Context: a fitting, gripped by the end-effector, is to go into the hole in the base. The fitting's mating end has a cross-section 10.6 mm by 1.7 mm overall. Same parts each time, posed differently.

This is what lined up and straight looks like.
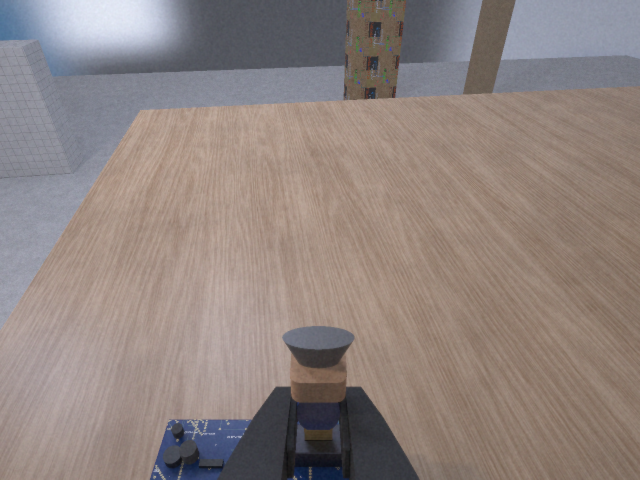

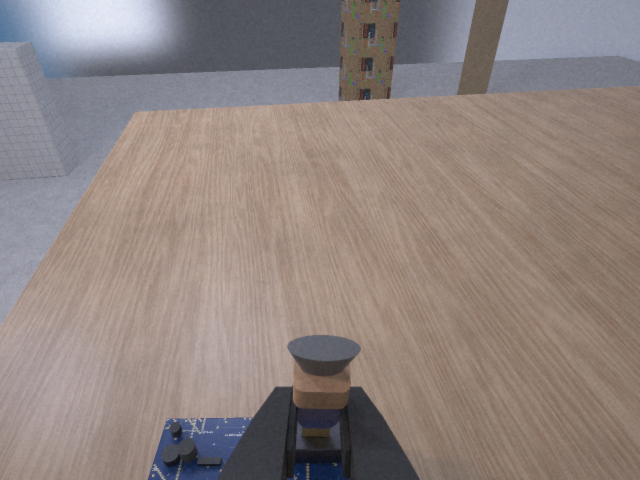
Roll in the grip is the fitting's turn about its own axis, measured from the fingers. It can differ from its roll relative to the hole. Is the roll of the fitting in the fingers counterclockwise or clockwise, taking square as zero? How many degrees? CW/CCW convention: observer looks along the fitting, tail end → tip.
0°

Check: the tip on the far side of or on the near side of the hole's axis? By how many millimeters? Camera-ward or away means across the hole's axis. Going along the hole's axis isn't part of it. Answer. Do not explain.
0 mm

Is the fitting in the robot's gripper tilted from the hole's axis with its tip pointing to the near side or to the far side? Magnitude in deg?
Far side, 5°

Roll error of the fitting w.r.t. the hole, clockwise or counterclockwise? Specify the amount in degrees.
Clockwise, 1°

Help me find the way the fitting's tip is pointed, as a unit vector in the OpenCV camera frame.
[-0.05, 0.76, 0.65]

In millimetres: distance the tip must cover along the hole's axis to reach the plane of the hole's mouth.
0 mm

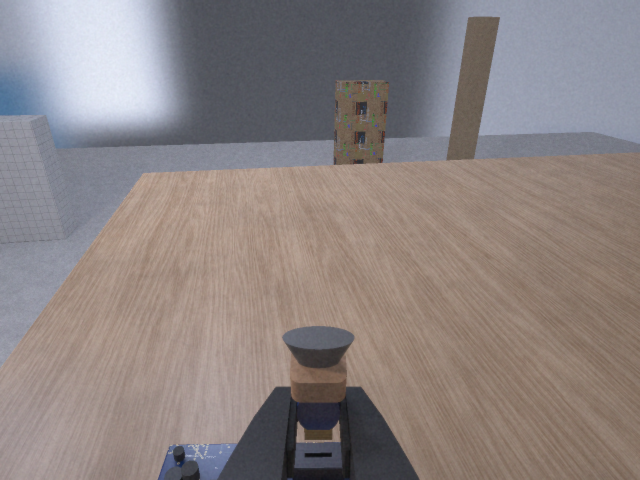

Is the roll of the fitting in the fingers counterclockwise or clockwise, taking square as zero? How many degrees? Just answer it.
0°

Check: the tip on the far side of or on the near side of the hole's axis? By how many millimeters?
0 mm

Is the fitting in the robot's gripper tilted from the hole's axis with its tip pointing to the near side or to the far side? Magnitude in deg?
Far side, 10°

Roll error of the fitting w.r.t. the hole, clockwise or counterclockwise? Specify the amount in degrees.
Clockwise, 1°

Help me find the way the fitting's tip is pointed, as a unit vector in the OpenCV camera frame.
[0.00, 0.81, 0.59]

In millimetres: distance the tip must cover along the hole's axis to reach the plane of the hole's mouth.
10 mm

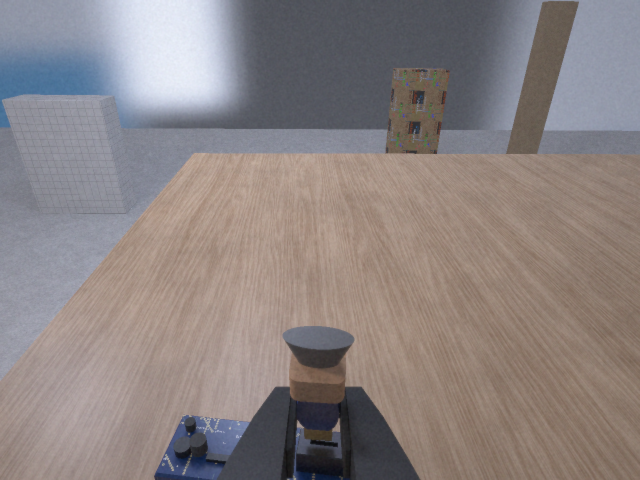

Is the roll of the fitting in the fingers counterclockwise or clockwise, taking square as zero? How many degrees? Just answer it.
Clockwise, 5°

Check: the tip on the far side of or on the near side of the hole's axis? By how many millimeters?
0 mm

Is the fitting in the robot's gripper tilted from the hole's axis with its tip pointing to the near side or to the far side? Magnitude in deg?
Far side, 8°

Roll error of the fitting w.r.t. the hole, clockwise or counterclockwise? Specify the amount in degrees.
Counterclockwise, 2°

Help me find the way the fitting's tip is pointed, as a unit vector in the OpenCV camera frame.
[0.00, 0.81, 0.59]

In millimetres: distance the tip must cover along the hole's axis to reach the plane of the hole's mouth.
3 mm

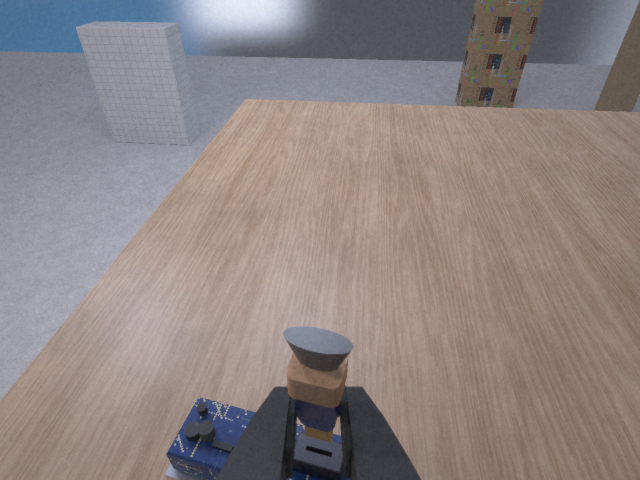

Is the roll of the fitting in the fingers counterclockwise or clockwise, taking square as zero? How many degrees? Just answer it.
Clockwise, 16°

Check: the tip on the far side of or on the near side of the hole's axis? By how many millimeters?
0 mm

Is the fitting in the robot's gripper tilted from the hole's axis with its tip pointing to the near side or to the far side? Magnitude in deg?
0°

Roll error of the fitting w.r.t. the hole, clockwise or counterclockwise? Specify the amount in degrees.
0°

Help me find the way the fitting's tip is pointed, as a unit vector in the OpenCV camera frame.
[0.01, 0.80, 0.61]

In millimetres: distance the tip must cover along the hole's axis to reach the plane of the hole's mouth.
11 mm

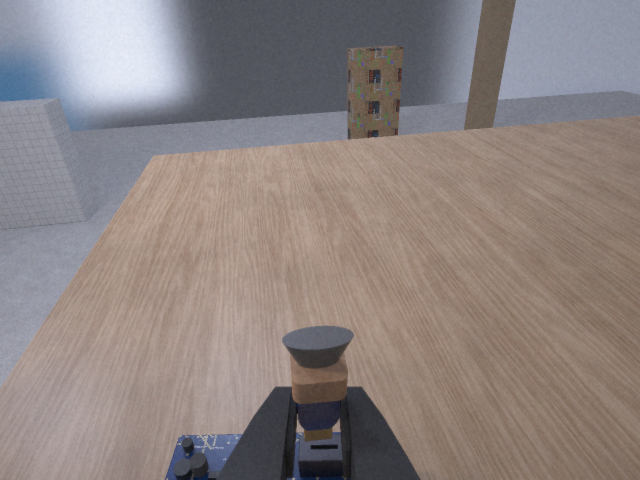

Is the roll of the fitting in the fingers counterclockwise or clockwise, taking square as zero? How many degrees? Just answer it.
Counterclockwise, 6°

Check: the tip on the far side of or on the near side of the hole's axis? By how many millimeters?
0 mm

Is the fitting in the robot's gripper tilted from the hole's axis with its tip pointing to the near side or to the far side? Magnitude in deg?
Far side, 6°

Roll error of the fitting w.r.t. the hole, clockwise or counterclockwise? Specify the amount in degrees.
Counterclockwise, 6°

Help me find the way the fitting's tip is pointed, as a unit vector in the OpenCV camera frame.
[0.00, 0.81, 0.59]

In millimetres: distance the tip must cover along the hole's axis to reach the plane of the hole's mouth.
7 mm
